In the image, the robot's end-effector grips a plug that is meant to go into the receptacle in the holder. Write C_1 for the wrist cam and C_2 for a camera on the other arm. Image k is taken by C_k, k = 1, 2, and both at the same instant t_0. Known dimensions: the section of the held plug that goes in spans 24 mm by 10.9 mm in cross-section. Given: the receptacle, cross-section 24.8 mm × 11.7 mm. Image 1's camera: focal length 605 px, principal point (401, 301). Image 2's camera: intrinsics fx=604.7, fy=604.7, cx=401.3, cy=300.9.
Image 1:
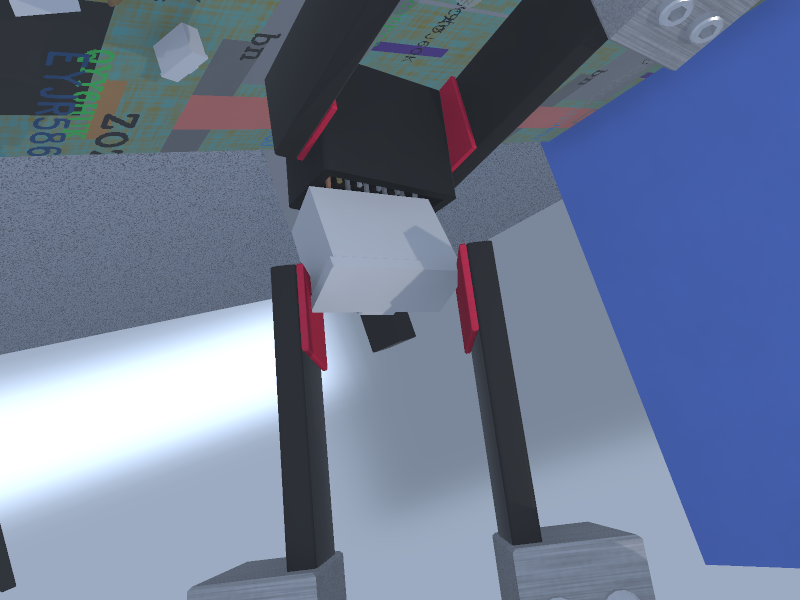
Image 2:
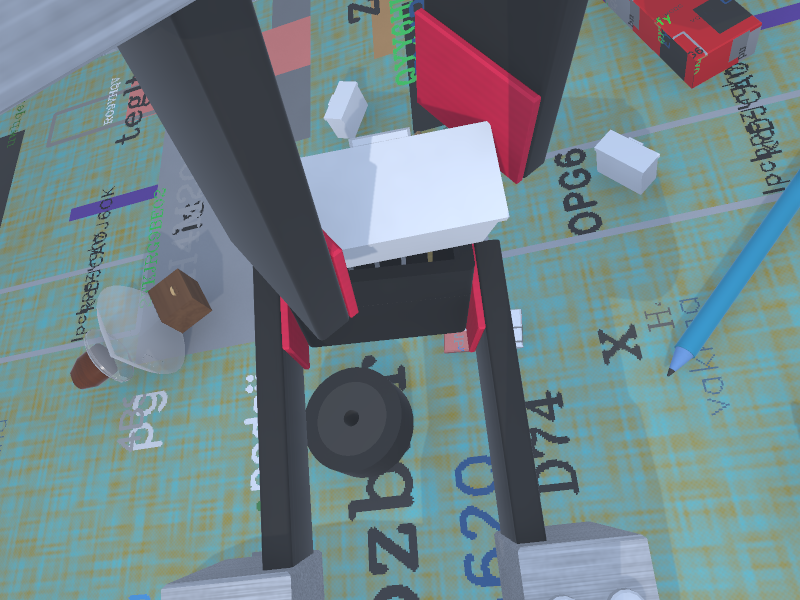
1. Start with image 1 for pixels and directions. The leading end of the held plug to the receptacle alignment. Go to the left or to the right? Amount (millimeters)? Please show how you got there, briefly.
Leading end at (360, 213), receptacle at (374, 202)
Gap along the axis ≈ 3.1 mm
Pushed straight in, it lands at (359, 199)
Its miss has a component of 14.3 px to the left
Scale that way ≈ 5.29 px/mm
Offset = 14.3 / 5.29 = 2.7 mm
Answer: right, 2.7 mm

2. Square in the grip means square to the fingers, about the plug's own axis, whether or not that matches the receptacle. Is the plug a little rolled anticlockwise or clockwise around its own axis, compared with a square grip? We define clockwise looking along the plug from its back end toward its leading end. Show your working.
Across its leading end, its midline runs from (299, 208) to (415, 218)
Square in the fingers, that would run from (298, 232) to (421, 195)
So it's rolled about 29° clockwise
Answer: clockwise

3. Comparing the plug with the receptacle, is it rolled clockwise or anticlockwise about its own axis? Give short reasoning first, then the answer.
Across its leading end, its midline runs from (299, 208) to (415, 218)
Matched to the receptacle, that would run from (301, 204) to (413, 222)
So it's rolled about 5° anticlockwise
Answer: anticlockwise

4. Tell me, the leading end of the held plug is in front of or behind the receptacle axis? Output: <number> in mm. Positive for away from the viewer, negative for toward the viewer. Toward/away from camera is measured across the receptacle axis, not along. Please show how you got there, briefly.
Image 1: leading end at (360, 213), receptacle at (374, 202)
Image 2: leading end at (394, 221), receptacle at (372, 233)
Let g be the gap along the axis, d the offset away from image 1's camera, and s the offset to the right in image 1
s ≈ -2.7 mm
In image 1 it looks 1.9 mm out along the axis: 0.9 g + 0.44 d + 0.01 s = 1.9
In image 2 it looks 3.3 mm across the axis (right is positive): -0.49 d - 0.87 s = 3.3
Solving: g = 3.1 mm, d = -1.9 mm
Answer: -1.9

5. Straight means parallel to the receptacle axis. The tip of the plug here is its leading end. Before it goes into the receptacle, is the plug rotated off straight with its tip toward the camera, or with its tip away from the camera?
It's rotated with its tip away from the camera.

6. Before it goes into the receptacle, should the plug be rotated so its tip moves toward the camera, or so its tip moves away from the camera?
It should be rotated so its tip moves toward the camera.

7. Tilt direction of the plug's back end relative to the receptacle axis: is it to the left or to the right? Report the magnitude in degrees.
right, 12 degrees
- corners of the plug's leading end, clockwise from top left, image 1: (308, 184), (427, 198), (404, 238), (291, 230)
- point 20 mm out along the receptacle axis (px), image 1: (385, 302)
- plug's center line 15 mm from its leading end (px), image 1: (385, 274)
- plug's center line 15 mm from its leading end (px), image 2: (391, 197)
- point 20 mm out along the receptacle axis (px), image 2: (358, 146)
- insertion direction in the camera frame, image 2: [0.04, 0.42, 0.91]
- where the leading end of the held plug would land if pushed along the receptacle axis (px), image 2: (395, 232)

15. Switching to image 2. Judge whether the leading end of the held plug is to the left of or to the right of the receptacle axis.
right

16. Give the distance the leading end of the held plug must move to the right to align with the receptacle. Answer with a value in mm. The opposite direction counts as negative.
-3.4
